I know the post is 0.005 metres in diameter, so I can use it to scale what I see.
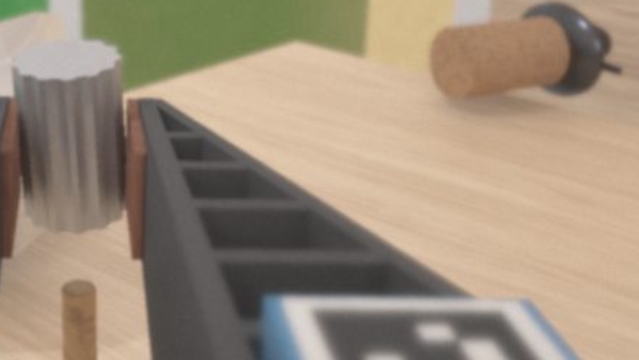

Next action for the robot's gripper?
Tilt the held part's rear end 2.8 deg right and 5.0 deg to the far side, pivoting on its lower end. Shift the held part 2.1 mm to the near side. Then slide it straight on.
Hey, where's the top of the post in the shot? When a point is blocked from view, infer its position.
[78, 286]
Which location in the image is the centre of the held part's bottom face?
[76, 207]
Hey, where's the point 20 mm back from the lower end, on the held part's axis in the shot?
[67, 76]
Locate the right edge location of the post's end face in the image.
[96, 286]
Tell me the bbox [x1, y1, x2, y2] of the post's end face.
[61, 278, 96, 294]
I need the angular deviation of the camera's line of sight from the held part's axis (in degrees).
61.0 deg
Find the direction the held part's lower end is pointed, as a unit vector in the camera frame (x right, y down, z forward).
[0.07, 0.91, 0.42]
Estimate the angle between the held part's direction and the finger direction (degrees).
82.0 deg
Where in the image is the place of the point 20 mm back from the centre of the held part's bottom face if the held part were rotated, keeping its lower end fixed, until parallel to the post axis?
[74, 72]
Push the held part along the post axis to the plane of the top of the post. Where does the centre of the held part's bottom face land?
[78, 279]
